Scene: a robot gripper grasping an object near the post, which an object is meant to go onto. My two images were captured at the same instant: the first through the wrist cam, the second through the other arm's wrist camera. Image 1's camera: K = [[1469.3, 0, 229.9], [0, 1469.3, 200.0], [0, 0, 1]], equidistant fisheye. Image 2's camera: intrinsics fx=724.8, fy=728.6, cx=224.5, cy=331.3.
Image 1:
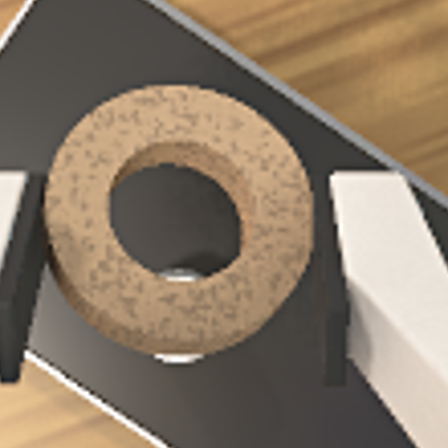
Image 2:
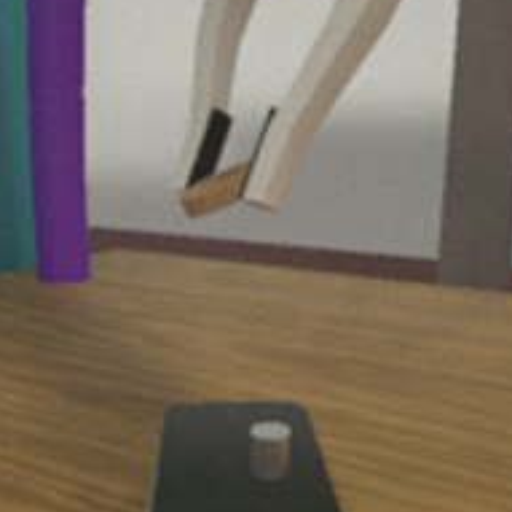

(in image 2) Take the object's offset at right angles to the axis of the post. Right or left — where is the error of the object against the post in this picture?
Left

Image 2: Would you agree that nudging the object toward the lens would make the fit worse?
Yes

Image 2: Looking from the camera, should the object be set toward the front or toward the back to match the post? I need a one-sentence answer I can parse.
It should be set toward the back.

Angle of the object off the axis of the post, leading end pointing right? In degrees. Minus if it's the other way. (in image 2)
24

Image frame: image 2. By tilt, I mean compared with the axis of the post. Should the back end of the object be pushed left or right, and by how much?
Right, 24°
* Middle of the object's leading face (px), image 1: (172, 230)
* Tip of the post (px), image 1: (177, 319)
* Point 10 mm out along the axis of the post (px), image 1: (176, 325)
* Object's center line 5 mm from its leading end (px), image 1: (179, 215)
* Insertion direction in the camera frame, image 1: [-0.02, -0.02, 1.00]
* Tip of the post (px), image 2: (270, 430)
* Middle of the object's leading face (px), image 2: (227, 197)
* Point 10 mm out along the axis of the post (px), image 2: (270, 406)
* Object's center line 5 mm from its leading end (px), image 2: (221, 184)
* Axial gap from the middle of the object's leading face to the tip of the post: 91 mm
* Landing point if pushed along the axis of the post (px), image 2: (228, 442)
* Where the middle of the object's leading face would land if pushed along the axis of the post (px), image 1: (182, 209)

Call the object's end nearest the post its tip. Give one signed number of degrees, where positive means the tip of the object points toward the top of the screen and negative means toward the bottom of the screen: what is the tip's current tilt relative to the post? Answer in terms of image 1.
-22

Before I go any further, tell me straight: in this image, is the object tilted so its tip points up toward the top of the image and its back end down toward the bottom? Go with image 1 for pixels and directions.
No

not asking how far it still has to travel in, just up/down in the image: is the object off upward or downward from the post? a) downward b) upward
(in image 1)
b

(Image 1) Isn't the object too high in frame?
Yes
